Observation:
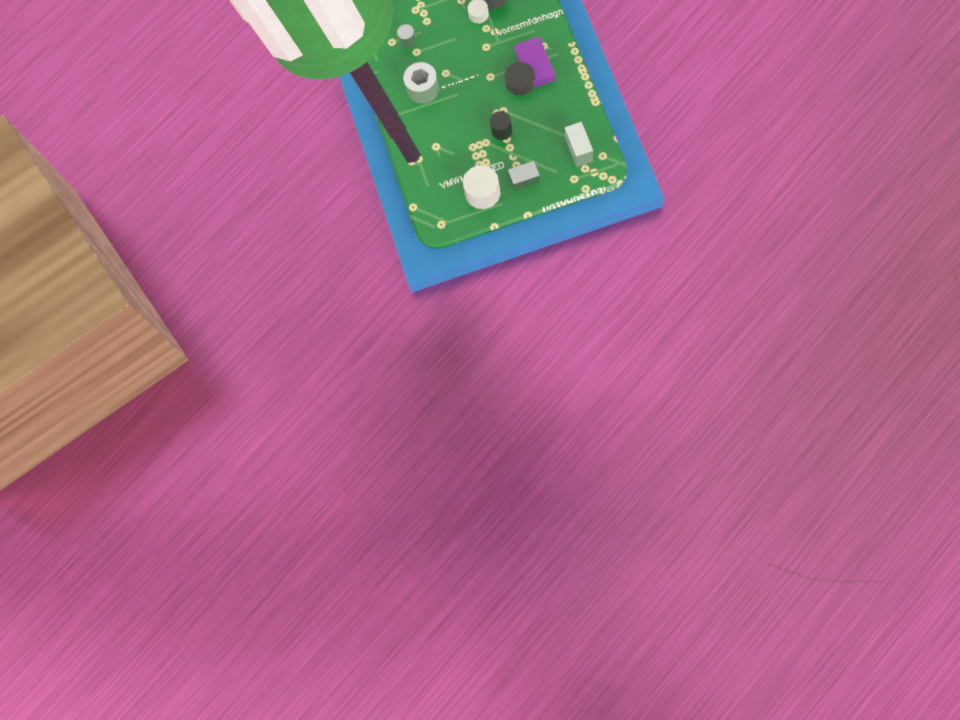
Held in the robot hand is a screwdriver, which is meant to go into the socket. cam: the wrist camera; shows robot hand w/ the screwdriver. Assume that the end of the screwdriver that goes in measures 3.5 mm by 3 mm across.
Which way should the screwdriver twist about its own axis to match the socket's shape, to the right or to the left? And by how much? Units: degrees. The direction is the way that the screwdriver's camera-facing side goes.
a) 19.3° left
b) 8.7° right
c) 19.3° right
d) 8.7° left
c

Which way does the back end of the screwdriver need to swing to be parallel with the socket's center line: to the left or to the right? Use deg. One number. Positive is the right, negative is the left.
7.3

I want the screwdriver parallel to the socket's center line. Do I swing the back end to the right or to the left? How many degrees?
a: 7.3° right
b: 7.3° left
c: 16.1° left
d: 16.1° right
a

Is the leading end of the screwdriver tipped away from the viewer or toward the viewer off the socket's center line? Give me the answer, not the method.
toward

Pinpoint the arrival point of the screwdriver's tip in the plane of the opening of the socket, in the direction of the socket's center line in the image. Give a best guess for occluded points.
[429, 207]

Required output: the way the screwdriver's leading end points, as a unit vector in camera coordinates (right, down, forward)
[0.23, 0.30, 0.93]

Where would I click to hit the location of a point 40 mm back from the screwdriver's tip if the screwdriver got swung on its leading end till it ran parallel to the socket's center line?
[375, 40]

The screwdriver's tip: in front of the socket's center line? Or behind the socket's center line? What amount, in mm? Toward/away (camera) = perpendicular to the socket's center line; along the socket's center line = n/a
in front, 30.6 mm

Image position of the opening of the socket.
[419, 76]

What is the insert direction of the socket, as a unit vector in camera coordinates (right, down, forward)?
[0.09, 0.30, 0.95]

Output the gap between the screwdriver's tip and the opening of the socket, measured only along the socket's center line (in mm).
23.5 mm

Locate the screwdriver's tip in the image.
[412, 155]
